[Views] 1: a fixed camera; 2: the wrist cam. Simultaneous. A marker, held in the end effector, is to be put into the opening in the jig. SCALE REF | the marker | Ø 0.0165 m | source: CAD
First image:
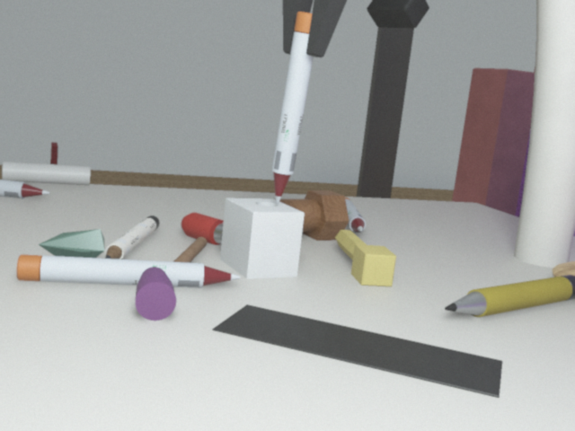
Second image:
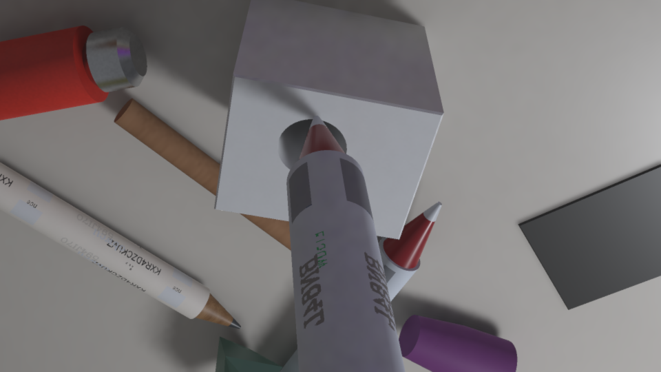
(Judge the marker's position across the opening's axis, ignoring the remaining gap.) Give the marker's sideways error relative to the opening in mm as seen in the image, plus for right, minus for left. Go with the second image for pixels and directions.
+0.8 mm
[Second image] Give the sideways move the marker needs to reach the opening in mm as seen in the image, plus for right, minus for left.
-0.8 mm
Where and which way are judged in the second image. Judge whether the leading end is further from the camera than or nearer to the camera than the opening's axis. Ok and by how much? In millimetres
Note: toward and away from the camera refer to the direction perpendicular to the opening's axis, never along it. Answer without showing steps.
8.9 mm nearer
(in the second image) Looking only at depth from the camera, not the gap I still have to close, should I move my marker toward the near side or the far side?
Toward the far side.
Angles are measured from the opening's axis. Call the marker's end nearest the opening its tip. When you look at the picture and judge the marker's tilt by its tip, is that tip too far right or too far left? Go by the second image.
The tip is too far left.
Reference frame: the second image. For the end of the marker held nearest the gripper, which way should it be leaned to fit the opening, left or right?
left
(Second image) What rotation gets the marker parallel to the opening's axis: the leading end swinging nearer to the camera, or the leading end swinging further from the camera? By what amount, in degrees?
0°
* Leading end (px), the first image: (277, 203)
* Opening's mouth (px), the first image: (266, 204)
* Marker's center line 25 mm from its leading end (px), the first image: (282, 172)
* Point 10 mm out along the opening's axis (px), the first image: (268, 191)
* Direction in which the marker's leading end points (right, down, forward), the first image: [-0.16, 0.95, 0.27]
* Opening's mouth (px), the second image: (312, 148)
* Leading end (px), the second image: (316, 118)
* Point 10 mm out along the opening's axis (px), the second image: (311, 172)
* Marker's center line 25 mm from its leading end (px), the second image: (325, 181)
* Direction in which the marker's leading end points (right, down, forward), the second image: [-0.09, -0.61, 0.79]
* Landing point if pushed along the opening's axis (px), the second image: (316, 118)
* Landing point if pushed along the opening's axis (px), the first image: (277, 204)
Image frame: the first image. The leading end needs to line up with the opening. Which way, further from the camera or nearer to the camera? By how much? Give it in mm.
4.7 mm nearer
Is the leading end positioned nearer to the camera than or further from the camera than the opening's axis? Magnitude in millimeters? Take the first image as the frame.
4.7 mm further
